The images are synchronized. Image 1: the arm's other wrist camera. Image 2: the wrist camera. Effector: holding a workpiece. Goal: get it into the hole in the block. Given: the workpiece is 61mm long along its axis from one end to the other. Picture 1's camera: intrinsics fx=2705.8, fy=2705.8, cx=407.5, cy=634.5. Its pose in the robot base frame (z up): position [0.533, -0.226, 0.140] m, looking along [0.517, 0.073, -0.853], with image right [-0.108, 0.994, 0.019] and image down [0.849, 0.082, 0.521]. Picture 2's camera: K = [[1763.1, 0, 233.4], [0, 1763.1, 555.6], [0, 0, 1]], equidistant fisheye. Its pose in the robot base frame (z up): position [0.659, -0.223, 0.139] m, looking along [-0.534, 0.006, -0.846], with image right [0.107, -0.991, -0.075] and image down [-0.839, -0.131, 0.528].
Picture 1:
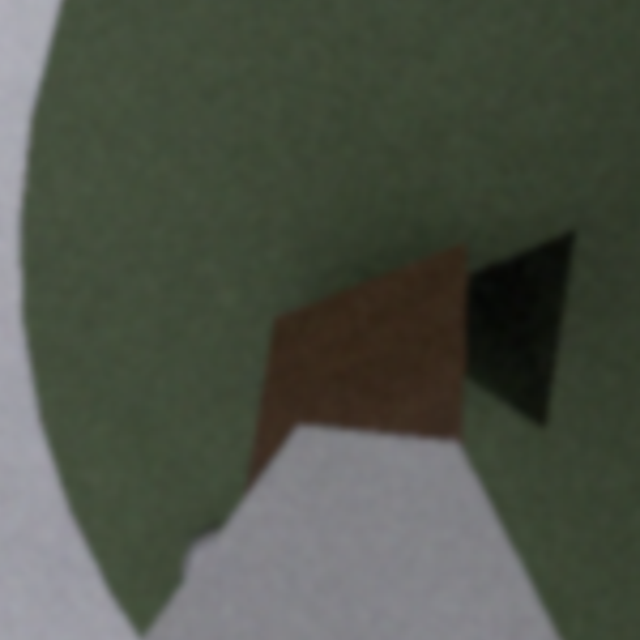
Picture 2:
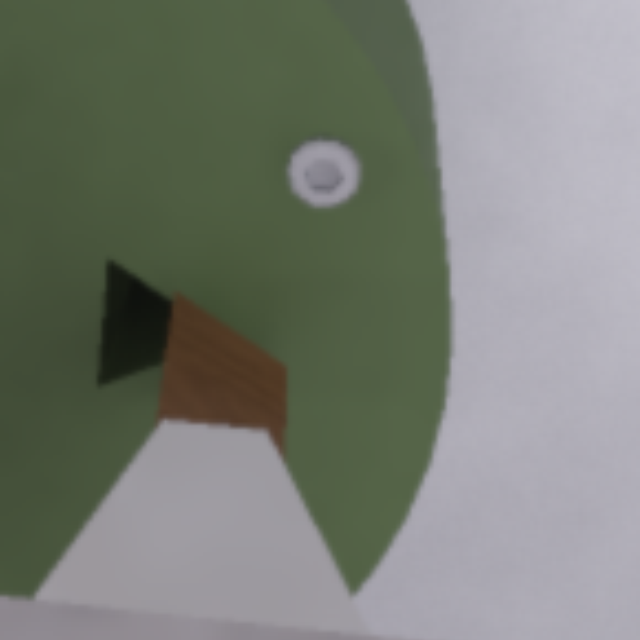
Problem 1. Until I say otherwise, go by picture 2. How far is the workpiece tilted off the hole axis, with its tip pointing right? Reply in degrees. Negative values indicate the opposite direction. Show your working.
Tip at [208, 357]
10 mm back along its center line: [202, 411]
If it were straight, that would be at [196, 411]
The difference has a component of 5.7 px right
At about 12.75 px/mm, that's 5.7 / 12.75 = 0.4 mm
Its tail end leans asin(0.4 / 10) = 2° that way, so its tip points left
Answer: -2
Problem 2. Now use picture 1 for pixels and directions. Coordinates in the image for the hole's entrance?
[497, 326]
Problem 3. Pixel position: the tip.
[394, 331]
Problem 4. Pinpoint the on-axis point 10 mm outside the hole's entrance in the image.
[506, 407]
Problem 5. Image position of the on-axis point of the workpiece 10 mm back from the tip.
[388, 415]
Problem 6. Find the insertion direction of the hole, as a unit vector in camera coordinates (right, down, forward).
[-0.02, -0.52, 0.85]
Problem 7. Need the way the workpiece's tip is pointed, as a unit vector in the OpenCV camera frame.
[0.03, -0.53, 0.85]
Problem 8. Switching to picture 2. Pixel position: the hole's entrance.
[143, 328]
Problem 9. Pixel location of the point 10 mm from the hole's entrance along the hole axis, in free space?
[128, 380]
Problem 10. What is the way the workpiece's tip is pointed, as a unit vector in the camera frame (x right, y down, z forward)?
[0.03, -0.53, 0.85]
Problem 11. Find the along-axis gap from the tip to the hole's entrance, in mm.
2.9 mm
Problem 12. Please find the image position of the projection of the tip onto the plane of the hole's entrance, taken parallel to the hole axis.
[211, 342]
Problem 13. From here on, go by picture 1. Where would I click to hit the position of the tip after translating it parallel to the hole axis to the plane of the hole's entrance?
[393, 308]
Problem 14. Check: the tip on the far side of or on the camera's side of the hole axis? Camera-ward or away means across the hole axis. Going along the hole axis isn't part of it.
Camera's side
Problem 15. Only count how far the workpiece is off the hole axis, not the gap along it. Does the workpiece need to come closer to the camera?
No.
